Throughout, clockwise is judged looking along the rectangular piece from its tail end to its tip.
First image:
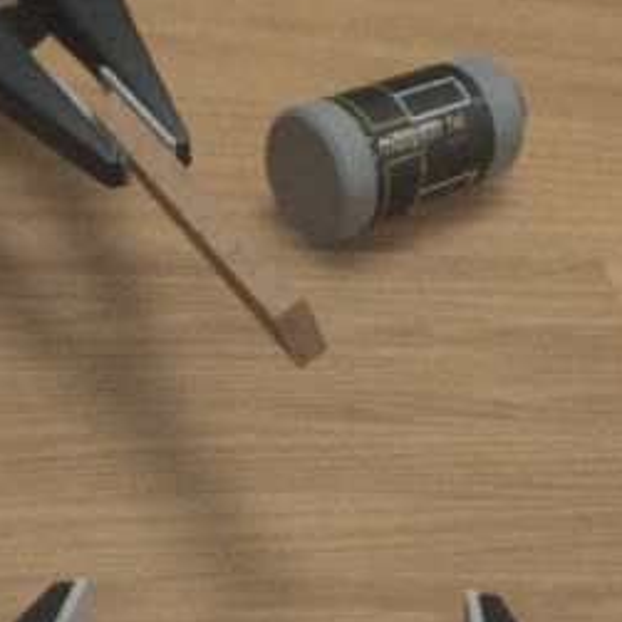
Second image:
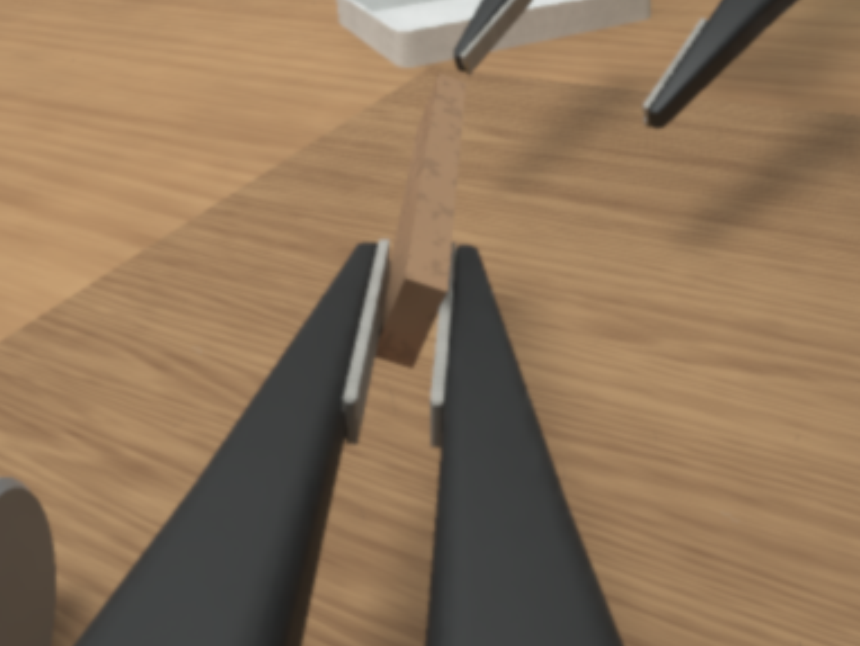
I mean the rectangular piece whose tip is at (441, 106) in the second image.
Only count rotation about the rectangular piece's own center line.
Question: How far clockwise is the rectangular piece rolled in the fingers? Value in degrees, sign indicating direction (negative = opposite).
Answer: 19.7
